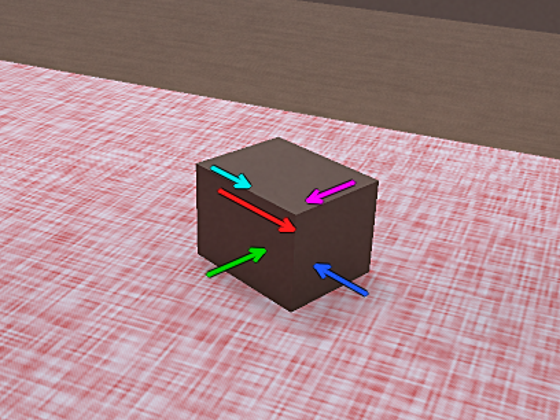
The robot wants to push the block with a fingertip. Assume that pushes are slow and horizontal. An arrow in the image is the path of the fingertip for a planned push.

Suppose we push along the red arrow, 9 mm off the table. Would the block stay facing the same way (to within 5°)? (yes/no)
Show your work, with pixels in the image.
The push goes from [220, 190] to [292, 229].
In the image, it goes mostly right.
The center of mass is at [284, 218]. Projected to the push's height, it's at [283, 245].
The push's line passes above the center of mass.
Pushing right, above the center of mass, turns it clockwise.
Answer: no
